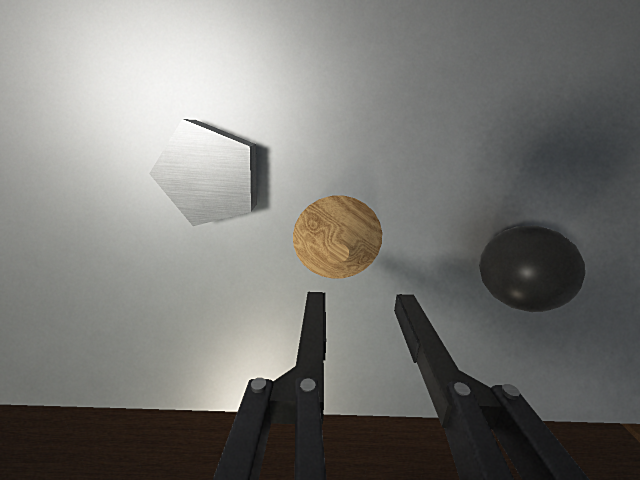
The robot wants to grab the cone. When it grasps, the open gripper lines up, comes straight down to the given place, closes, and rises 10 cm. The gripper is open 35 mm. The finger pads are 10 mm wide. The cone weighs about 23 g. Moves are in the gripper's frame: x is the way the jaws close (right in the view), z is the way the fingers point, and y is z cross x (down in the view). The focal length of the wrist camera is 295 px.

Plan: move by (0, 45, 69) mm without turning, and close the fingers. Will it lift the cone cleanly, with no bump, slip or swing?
No

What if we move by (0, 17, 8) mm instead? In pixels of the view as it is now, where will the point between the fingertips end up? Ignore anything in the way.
(355, 319)

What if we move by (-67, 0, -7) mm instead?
(221, 306)

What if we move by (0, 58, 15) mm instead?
(349, 366)

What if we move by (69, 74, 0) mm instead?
(466, 410)
